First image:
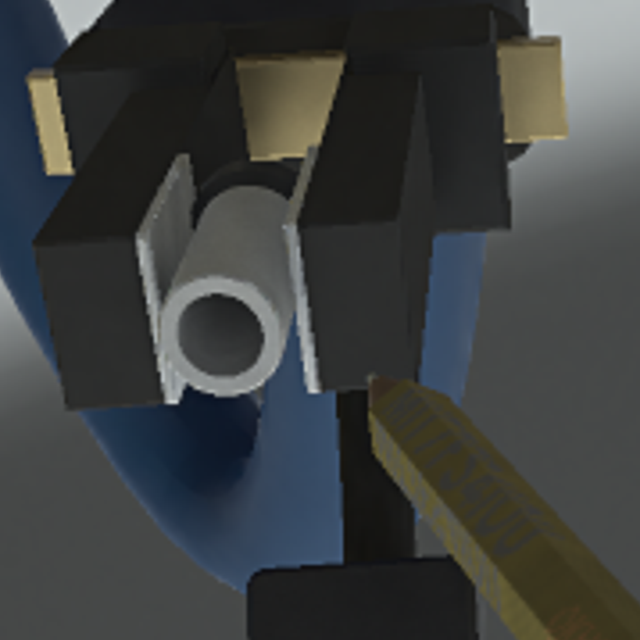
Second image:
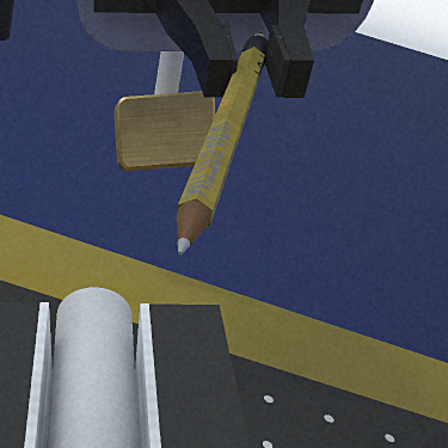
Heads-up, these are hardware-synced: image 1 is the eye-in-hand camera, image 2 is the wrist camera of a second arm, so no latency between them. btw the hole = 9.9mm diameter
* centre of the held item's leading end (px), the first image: [371, 378]
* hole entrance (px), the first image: [220, 336]
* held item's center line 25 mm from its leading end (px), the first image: [433, 451]
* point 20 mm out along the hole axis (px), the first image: [200, 393]
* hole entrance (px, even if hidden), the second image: [94, 315]
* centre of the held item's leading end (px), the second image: [180, 253]
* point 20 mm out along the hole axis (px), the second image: [95, 255]
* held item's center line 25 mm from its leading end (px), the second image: [200, 198]
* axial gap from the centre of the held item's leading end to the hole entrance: 23 mm
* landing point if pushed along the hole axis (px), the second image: [190, 322]
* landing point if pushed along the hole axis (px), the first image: [381, 312]

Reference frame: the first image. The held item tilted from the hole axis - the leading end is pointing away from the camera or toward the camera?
away

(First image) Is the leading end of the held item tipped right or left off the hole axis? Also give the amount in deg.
15° left

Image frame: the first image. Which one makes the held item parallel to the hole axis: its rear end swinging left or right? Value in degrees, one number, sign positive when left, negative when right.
15

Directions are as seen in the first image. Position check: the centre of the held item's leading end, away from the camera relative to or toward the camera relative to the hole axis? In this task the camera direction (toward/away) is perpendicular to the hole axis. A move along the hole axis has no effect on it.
toward

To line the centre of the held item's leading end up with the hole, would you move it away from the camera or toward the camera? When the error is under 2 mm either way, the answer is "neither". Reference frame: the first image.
away
